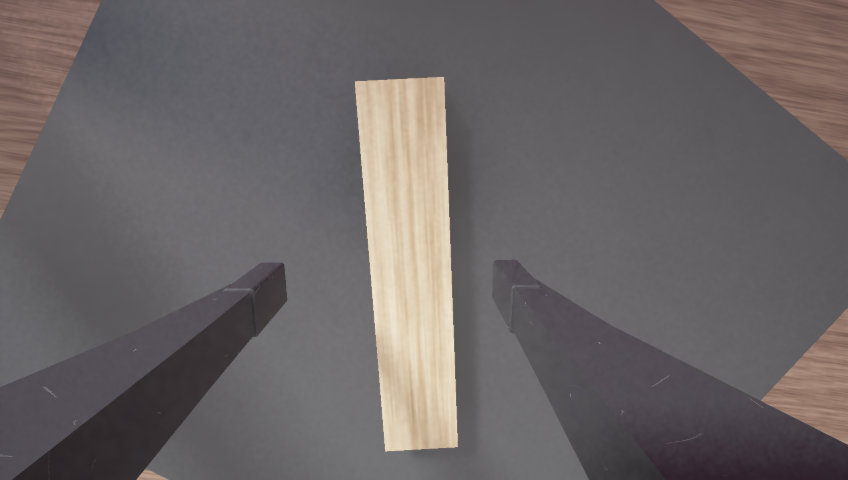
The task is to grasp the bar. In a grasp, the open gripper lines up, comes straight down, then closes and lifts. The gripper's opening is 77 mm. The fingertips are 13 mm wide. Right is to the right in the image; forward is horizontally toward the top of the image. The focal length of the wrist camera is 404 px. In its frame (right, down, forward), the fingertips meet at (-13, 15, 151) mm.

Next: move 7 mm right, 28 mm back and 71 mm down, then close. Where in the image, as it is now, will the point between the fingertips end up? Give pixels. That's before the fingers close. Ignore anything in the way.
(410, 287)

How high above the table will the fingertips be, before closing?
7 mm

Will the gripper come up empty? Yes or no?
No

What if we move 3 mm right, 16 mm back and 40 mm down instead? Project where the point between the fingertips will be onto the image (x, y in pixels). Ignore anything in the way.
(402, 286)

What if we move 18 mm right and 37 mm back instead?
(437, 371)
